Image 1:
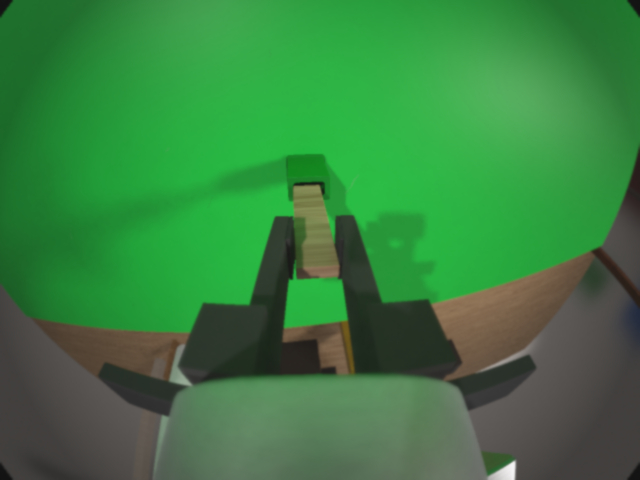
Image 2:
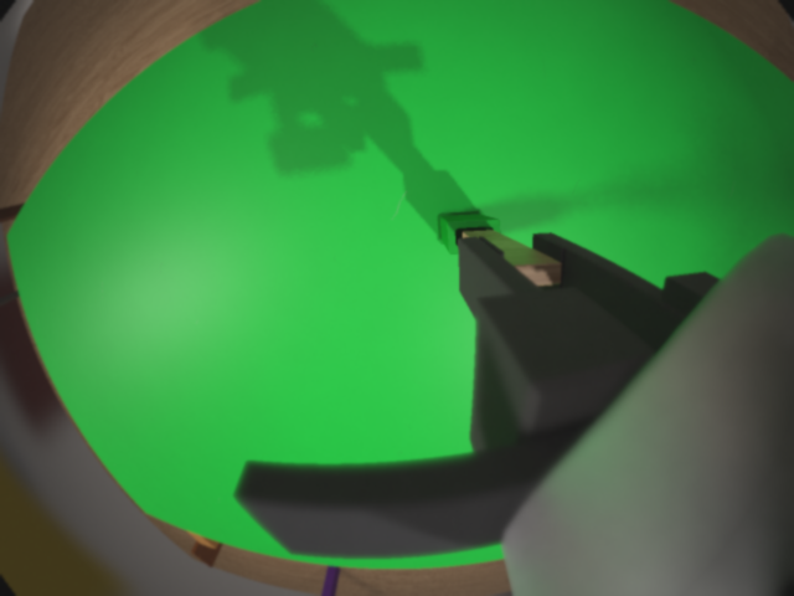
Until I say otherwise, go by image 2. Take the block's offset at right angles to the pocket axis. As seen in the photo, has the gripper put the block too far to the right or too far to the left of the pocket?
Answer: It has put it too far to the right.

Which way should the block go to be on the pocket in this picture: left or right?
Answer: left
